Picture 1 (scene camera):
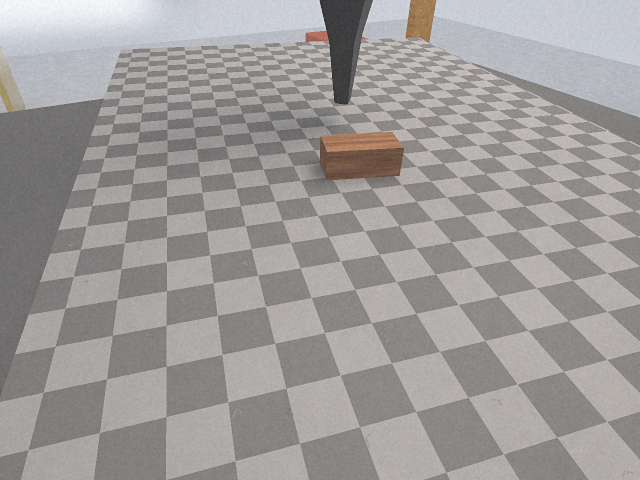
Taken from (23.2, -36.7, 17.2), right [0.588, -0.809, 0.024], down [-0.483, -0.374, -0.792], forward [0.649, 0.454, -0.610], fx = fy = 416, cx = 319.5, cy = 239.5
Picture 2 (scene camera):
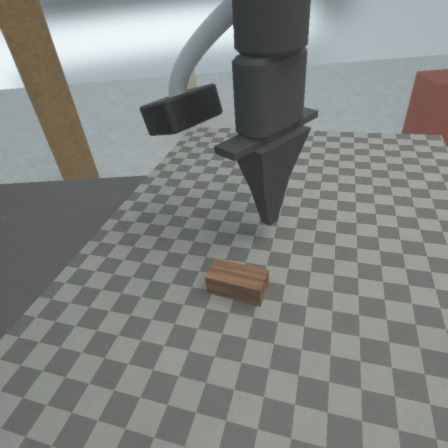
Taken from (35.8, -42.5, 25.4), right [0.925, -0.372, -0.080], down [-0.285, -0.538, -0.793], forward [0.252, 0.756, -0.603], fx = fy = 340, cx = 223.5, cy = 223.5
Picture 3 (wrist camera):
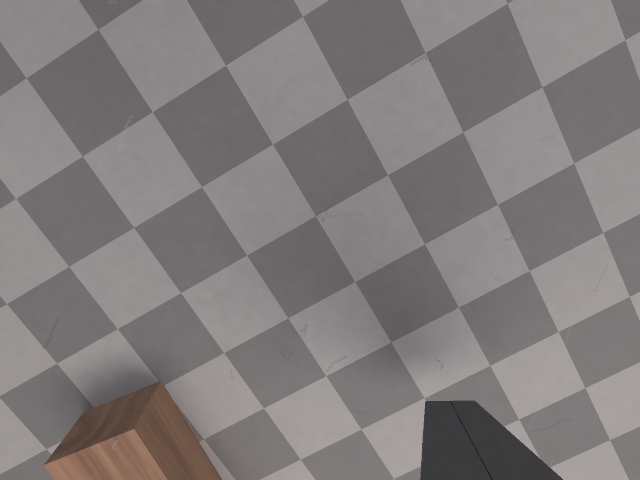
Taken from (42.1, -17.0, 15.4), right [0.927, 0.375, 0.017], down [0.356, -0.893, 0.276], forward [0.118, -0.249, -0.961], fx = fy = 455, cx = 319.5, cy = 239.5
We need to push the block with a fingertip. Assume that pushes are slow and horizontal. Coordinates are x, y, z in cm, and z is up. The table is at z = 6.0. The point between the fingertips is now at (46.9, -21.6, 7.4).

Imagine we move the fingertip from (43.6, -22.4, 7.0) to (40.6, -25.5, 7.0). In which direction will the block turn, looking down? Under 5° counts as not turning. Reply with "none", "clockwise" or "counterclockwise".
counterclockwise

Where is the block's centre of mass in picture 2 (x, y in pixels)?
(237, 281)
